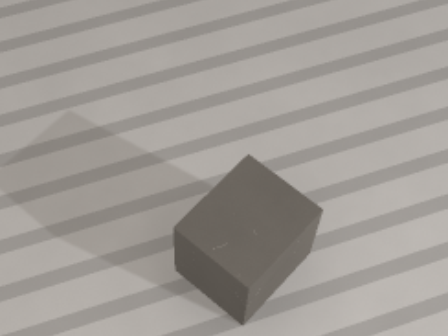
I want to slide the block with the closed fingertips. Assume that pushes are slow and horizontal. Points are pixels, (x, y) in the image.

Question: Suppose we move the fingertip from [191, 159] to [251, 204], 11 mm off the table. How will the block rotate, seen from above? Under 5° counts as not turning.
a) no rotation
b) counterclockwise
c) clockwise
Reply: c
